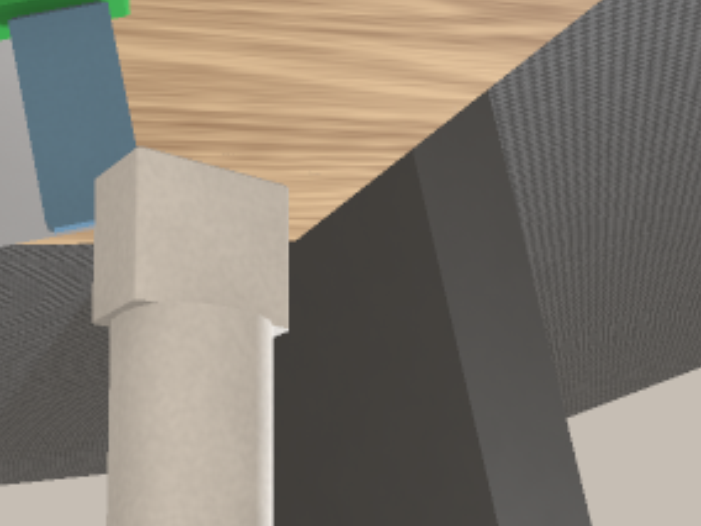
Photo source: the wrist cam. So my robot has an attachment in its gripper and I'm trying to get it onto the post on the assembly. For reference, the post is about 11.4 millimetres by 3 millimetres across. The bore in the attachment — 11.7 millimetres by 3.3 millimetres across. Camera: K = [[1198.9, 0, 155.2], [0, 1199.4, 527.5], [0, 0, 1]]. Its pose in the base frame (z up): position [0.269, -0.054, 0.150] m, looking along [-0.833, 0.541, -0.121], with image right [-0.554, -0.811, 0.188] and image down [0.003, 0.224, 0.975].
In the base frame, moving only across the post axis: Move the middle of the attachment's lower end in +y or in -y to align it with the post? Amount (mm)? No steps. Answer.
16 mm +y
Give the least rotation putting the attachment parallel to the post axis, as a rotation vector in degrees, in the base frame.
[10, -7, 0]
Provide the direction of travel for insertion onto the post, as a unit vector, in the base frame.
[0.00, 0.00, -1.00]
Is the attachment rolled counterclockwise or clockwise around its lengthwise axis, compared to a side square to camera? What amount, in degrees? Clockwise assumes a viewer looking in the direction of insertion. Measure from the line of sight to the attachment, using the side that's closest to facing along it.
32° clockwise
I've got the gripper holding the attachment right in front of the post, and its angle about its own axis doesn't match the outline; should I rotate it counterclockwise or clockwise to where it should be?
Rotate it 32° counterclockwise.
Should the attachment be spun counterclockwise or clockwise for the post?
Counterclockwise
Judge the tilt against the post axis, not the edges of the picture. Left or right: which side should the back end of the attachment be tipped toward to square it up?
Right
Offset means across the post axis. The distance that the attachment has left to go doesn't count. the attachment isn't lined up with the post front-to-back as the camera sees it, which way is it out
forward, toward the camera
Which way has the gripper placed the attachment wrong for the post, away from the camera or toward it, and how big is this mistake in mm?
Toward the camera, 14 mm.
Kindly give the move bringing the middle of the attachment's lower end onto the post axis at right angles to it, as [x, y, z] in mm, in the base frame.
[-7.1, 16.3, 0.0]
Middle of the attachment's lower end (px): (192, 181)
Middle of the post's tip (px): (98, 222)
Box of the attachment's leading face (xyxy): [92, 143, 292, 214]
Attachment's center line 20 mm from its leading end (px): (190, 381)
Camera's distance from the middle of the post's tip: 13.7 cm
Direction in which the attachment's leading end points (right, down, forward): [0.01, -0.99, 0.13]
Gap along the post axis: 4 mm
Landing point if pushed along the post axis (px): (185, 146)
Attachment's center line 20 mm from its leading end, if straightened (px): (232, 377)
